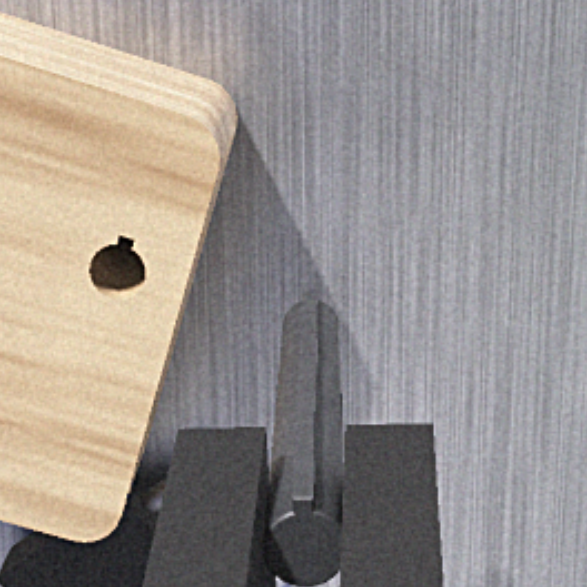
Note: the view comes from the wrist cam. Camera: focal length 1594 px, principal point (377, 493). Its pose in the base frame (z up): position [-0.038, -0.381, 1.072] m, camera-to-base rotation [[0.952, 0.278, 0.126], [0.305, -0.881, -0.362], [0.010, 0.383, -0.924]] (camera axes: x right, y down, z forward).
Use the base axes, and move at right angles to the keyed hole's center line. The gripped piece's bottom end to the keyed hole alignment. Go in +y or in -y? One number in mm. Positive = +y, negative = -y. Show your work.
Move right ≈ -27.7 mm, along [1.00, -0.02, 0.00]
Move away from the camera ≈ 4.6 mm, along [-0.02, -1.00, 0.00]
y: -27.7 × -0.02 + 4.6 × -1.0 = -4.0 mm
So: -4.0
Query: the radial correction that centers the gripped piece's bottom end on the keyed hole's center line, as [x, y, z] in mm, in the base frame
[-27.8, -4.0, 0.0]
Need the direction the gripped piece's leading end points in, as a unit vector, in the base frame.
[-0.01, -0.03, -1.00]
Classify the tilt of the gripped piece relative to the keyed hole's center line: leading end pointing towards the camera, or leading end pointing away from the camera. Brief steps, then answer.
If it were straight, the gripped piece would be seen about 17° from end-on
It's seen about 15° from end-on
Its tail end leans 17 - 15 = 2° towards the camera, so its leading end points away from the camera
So: away
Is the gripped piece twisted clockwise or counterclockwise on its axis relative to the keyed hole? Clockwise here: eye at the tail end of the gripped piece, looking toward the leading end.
counterclockwise
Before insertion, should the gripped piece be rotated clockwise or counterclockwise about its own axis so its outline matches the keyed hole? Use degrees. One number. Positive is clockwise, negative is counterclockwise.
19
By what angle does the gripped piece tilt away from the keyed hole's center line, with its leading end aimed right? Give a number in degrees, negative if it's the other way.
-1
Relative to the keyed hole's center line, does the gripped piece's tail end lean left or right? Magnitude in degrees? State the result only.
right, 1°
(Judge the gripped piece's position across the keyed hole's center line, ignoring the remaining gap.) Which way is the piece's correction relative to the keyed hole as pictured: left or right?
Left
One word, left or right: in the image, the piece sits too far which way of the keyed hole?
right
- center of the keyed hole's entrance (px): (117, 272)
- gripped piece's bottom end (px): (311, 326)
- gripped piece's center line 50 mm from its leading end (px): (307, 450)
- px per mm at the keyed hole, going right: 7.2
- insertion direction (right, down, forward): [-0.01, -0.38, 0.92]
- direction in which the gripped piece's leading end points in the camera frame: [-0.03, -0.36, 0.93]
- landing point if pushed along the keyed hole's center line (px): (313, 303)
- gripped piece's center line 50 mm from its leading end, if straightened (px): (297, 459)
